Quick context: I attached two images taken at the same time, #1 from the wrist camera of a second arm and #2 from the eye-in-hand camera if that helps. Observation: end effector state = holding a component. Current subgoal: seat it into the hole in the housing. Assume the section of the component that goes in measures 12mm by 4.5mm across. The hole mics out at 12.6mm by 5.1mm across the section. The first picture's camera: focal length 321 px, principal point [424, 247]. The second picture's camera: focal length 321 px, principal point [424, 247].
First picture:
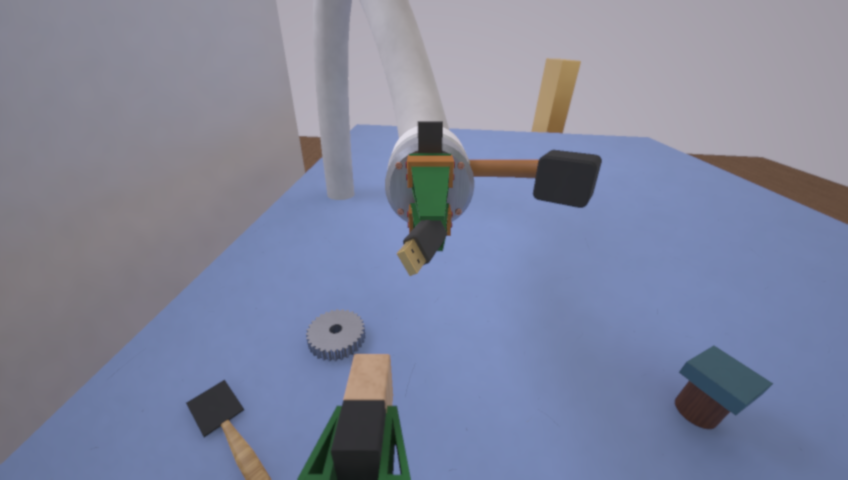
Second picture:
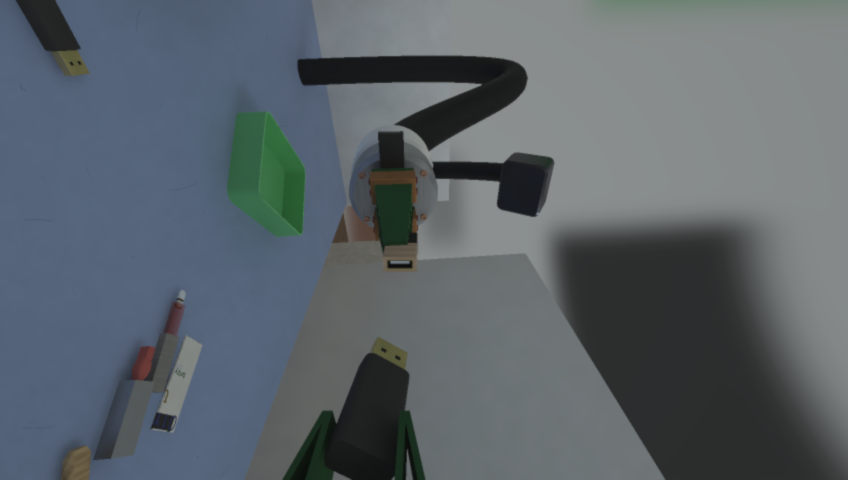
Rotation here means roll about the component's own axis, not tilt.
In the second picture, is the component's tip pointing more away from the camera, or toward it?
Away
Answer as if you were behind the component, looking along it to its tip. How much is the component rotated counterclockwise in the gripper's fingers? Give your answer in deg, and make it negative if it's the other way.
-31
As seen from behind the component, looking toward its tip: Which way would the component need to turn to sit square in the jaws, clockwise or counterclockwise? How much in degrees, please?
Counterclockwise, 31°
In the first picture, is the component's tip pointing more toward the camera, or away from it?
Toward
